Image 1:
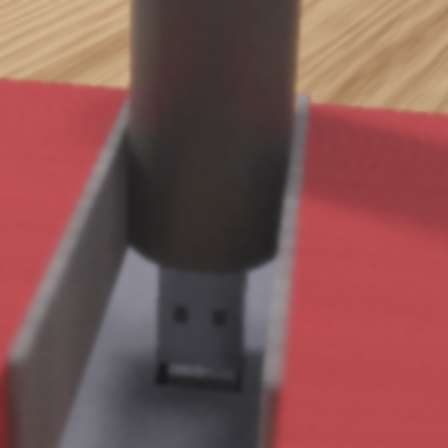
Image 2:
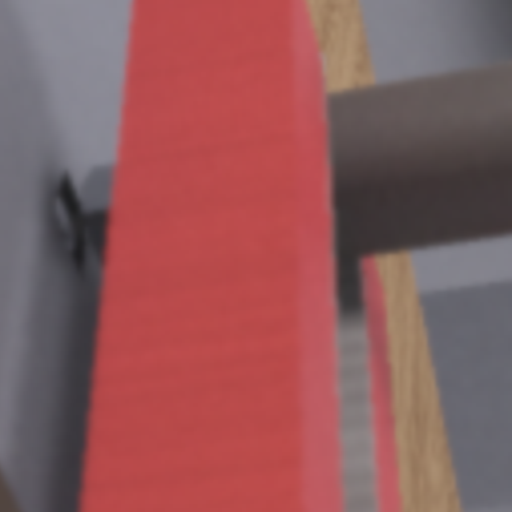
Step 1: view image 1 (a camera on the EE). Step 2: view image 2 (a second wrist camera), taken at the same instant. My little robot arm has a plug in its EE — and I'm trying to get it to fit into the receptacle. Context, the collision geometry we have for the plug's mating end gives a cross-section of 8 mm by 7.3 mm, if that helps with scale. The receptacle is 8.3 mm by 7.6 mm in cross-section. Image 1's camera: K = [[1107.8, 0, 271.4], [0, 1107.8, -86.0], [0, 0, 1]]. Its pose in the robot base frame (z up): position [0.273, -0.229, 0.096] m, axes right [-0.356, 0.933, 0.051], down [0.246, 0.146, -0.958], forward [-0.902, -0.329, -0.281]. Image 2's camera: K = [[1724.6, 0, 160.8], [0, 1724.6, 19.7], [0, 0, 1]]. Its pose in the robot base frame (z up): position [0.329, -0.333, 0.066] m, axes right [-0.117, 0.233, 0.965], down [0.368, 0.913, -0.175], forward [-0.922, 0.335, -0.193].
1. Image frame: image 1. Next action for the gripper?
It's lined up and straight, so guide it straight in.
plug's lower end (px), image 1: [203, 343]
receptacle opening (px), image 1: [202, 361]
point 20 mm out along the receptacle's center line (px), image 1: [209, 178]
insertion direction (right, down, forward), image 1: [-0.05, 0.96, 0.28]
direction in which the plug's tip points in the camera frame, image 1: [-0.05, 0.96, 0.28]
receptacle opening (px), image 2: [72, 219]
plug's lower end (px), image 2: [94, 215]
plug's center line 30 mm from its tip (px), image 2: [416, 164]
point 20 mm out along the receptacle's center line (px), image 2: [283, 185]
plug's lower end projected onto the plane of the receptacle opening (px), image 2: [72, 219]
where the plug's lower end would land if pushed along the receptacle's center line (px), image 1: [202, 362]
